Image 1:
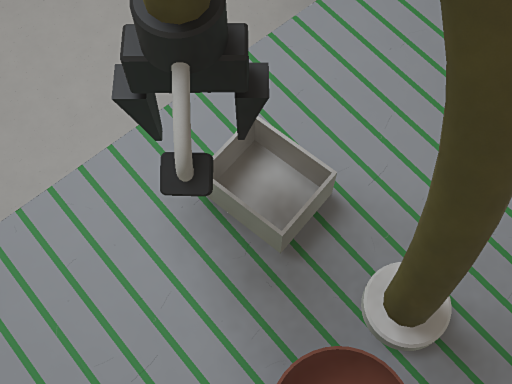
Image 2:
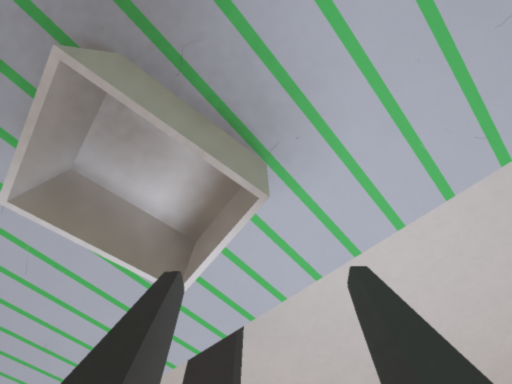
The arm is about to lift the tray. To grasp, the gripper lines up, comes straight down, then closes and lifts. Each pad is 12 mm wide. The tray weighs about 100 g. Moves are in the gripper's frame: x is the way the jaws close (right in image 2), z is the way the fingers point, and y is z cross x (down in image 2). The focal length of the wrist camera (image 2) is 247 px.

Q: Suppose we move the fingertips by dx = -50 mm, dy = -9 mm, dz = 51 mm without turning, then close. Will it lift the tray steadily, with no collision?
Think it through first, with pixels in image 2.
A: Open fingertips: (125, 211) and (244, 207)
Their height above the table: 33 mm
Way in: a finger hits the tray at (250, 218).
Answer: No

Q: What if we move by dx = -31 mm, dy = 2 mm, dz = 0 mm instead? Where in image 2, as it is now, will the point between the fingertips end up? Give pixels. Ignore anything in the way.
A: (201, 281)

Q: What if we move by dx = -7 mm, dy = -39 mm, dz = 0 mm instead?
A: (245, 205)
